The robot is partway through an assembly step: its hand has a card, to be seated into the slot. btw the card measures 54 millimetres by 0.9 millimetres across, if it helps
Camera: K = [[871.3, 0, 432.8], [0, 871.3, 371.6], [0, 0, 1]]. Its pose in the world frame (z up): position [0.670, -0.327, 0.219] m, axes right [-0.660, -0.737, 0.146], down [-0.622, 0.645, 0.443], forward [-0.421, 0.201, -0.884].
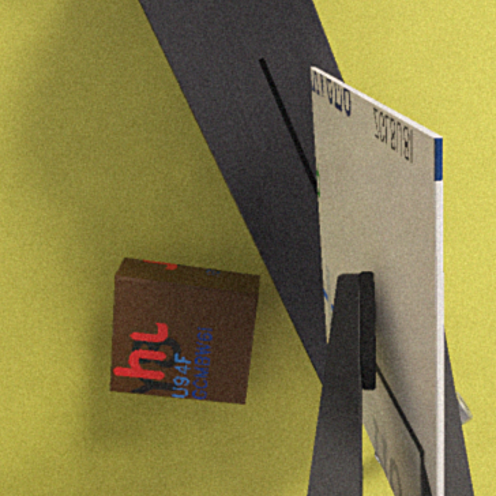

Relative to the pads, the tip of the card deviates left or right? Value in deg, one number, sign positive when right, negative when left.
-12
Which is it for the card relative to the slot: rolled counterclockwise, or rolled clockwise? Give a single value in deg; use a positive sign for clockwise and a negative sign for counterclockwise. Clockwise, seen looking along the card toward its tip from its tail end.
20
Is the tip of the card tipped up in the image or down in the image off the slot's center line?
Down
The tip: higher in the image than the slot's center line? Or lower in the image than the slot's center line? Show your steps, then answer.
Tip at x=321, y=213, slot at x=316, y=187
Gap along the axis ≈ 12.3 mm
Pushed straight in, it lands at x=319, y=196
Its miss has a component of 8.6 px down in the image
Scale that way ≈ 4.75 px/mm
Offset = 8.6 / 4.75 = 1.8 mm
Answer: Lower
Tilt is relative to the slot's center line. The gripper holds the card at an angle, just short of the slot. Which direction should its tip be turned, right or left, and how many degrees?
Right, 7 degrees
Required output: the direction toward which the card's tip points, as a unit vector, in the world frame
[0.04, 0.12, -0.99]
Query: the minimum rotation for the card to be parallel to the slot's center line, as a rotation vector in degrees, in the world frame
[-7, 2, 0]
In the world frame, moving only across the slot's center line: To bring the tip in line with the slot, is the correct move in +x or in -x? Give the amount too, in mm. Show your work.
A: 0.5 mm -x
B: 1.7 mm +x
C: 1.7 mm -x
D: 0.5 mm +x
Move right ≈ -0.6 mm, along [-0.67, -0.74, 0.00]
Move down in the image ≈ -1.8 mm, along [-0.74, 0.67, 0.00]
x: -0.6 × -0.67 + -1.8 × -0.74 = 1.7 mm
Answer: B
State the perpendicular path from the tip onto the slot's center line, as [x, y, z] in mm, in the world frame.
[1.7, -0.8, 0.0]
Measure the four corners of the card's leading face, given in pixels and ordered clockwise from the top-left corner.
x=310, y=75, x=315, y=75, x=330, y=334, x=326, y=335
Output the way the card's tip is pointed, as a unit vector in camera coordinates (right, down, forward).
[-0.26, -0.39, 0.88]
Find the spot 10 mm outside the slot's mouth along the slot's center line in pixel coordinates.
x=317, y=200
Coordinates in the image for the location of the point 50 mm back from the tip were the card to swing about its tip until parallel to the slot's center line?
x=332, y=310
